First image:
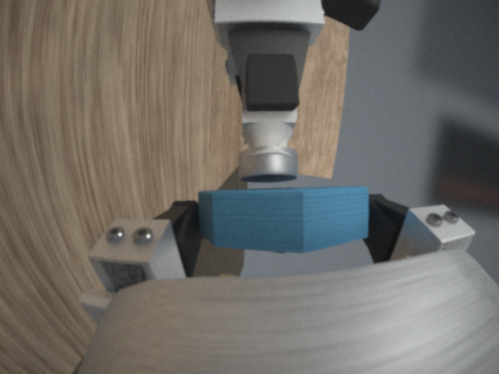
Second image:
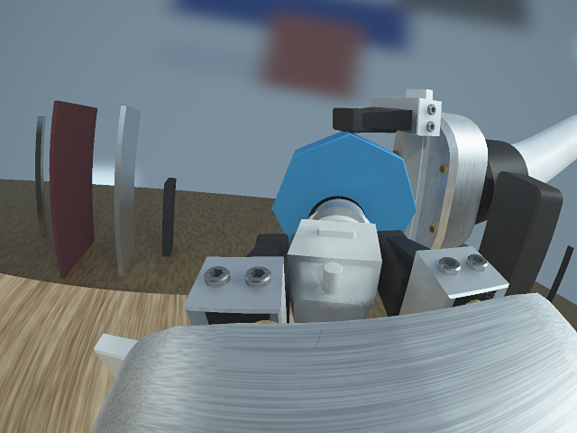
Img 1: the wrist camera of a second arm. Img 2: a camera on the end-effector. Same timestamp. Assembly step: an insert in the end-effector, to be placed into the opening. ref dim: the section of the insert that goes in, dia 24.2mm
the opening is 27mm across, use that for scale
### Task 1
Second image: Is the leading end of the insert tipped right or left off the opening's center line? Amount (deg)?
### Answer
6.5 degrees right
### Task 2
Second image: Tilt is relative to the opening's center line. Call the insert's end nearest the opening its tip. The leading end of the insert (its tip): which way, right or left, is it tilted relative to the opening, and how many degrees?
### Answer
Right, 6.5°
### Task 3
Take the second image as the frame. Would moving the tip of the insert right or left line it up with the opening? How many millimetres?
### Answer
0.9 mm left
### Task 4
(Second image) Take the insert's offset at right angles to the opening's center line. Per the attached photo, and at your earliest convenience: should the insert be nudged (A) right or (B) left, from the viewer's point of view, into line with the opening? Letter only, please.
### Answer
B
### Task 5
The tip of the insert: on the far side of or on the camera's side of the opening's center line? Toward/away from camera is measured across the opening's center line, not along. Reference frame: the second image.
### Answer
Camera's side
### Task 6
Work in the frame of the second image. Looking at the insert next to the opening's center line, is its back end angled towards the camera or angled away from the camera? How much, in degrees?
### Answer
1.7 degrees towards
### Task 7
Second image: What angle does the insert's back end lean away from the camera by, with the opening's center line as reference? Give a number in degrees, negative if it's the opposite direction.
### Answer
-1.7
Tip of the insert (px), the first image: (269, 179)
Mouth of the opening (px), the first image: (264, 188)
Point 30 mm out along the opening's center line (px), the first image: (262, 116)
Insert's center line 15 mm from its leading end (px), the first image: (267, 143)
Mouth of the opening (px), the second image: (336, 224)
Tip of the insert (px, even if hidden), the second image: (339, 224)
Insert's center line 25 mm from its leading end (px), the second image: (336, 254)
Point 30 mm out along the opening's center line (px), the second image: (342, 261)
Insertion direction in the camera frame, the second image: [0.08, -0.41, 0.91]
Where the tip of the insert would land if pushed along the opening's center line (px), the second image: (338, 220)
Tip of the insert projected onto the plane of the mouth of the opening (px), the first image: (269, 188)
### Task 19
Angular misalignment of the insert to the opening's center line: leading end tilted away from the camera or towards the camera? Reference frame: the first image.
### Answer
Towards
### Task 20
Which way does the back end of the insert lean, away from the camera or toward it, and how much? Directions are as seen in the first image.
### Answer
Away from the camera, 6.8 degrees.
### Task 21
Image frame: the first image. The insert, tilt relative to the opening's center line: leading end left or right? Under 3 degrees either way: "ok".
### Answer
ok
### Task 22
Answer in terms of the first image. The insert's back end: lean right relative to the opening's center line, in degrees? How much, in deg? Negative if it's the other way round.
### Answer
-0.1
